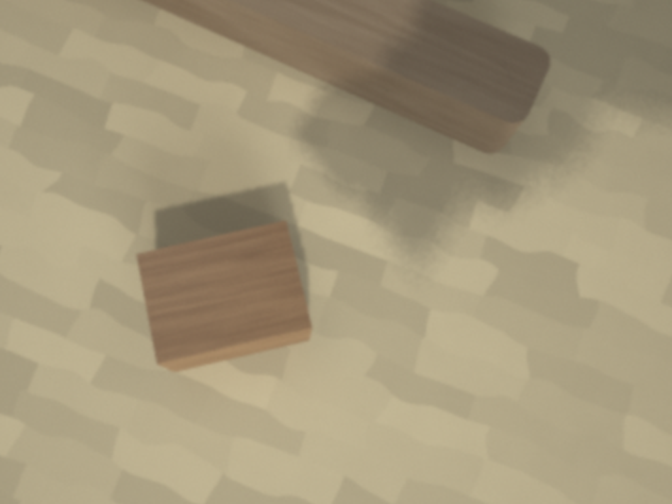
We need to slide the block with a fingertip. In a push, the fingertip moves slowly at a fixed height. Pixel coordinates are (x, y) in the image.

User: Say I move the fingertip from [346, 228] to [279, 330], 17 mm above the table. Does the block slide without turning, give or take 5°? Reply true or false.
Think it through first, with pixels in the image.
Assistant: In the image, it goes mostly down.
The center of mass is at [227, 299].
The push's line passes right of the center of mass.
Pushing down, right of the center of mass, turns it clockwise.
Answer: false
